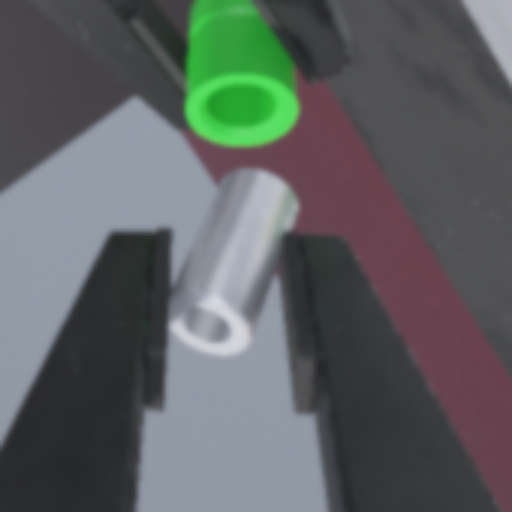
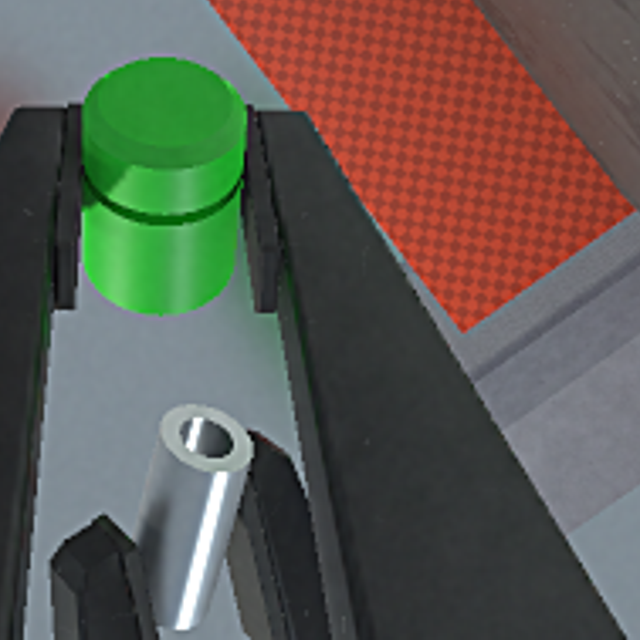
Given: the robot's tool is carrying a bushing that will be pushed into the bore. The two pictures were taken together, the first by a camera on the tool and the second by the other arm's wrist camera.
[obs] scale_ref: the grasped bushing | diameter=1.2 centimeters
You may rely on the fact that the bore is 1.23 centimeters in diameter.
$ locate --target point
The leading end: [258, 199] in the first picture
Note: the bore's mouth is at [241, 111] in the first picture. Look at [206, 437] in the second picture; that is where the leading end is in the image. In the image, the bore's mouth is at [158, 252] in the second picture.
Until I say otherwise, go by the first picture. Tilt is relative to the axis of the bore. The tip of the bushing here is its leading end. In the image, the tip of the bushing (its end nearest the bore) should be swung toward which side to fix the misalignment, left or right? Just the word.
left
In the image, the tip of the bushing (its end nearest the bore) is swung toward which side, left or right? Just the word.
right
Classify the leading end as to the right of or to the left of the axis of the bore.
right
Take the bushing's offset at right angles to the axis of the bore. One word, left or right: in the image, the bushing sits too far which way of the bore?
right
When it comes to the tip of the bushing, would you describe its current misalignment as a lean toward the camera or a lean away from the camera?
Away
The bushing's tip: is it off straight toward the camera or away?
Away, by 9.0°.
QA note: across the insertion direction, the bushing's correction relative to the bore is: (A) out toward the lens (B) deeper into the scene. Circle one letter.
B
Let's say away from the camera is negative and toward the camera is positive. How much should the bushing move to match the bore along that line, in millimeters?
-10 mm
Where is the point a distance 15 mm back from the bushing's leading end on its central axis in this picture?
[225, 277]
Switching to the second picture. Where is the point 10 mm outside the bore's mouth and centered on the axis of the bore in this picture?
[156, 309]
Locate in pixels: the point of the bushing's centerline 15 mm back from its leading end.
[180, 538]
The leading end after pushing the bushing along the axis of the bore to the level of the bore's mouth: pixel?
[217, 302]
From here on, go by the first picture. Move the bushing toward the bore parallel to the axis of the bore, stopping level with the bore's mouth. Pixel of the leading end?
[254, 73]
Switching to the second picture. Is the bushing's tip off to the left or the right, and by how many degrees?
The right, 10.0°
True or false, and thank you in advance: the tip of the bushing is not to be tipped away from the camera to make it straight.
True
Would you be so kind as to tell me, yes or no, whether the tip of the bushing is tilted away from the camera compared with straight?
Yes
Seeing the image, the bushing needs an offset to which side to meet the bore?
The left
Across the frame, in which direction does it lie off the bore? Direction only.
right
